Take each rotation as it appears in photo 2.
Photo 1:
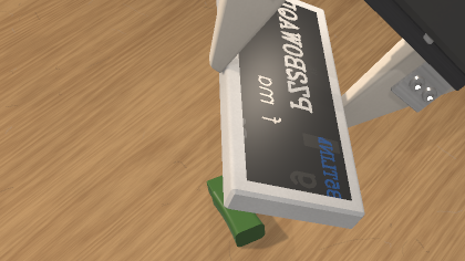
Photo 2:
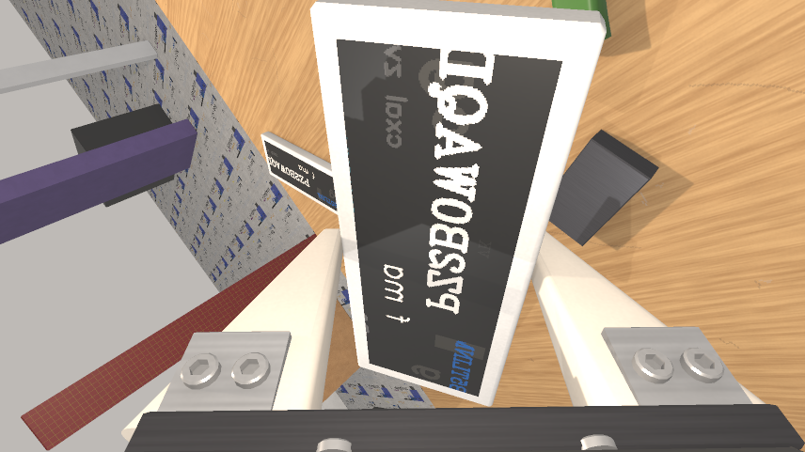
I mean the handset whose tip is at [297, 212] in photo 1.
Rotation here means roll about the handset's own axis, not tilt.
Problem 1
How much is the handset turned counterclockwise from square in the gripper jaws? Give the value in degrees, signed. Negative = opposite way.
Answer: -19
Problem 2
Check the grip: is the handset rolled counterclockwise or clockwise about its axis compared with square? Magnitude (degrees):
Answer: clockwise, 19°
